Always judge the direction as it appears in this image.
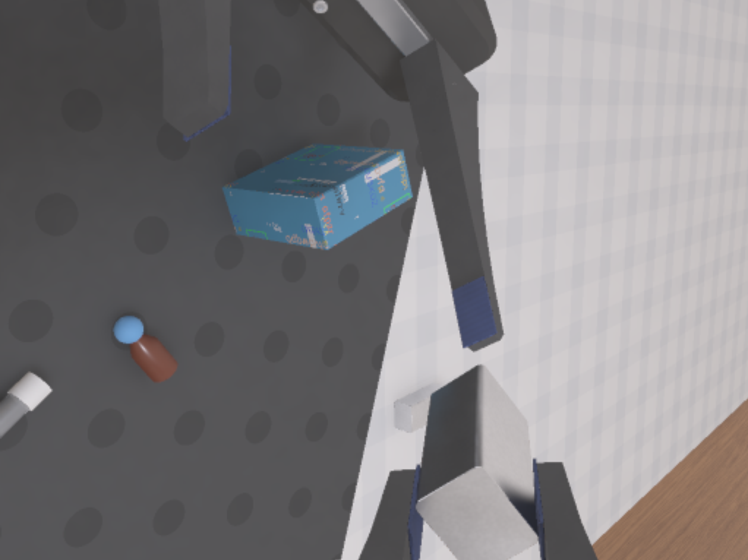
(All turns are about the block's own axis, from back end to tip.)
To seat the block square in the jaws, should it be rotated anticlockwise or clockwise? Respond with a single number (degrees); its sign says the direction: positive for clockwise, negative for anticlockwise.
31
